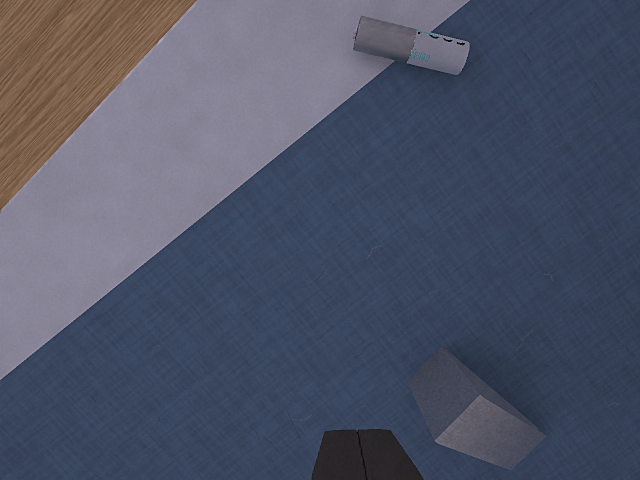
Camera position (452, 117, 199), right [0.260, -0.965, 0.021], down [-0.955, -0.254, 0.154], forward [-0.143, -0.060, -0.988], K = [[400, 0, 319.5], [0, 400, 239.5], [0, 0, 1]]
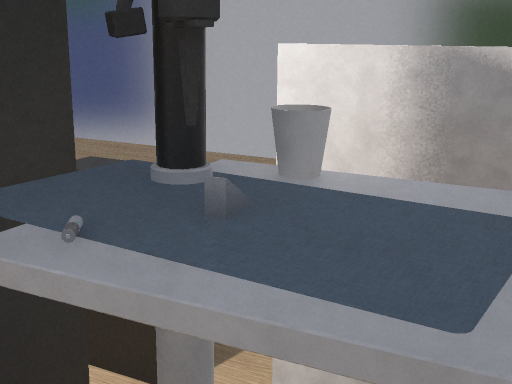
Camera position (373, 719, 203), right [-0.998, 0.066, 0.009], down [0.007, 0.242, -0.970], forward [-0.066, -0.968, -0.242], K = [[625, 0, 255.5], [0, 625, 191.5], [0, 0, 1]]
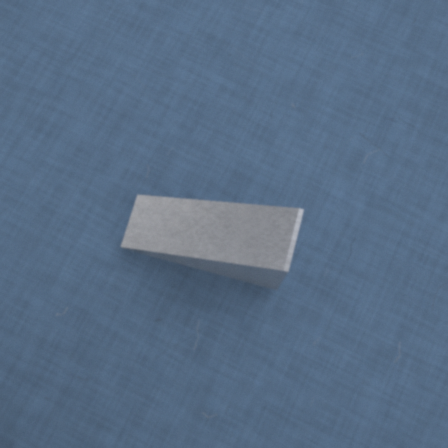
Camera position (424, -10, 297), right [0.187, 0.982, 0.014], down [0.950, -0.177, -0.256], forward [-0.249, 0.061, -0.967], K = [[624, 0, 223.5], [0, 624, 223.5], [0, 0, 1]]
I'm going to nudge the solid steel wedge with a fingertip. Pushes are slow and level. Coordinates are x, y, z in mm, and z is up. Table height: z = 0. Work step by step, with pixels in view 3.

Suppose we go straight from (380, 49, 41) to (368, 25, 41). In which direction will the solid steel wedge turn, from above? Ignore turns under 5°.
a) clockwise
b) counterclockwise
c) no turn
Center of mass: (229, 240)
Path: (333, 255) to (271, 238)
The line of the push goes through the center of mass.
That leaves almost no lever to turn it.
Answer: c
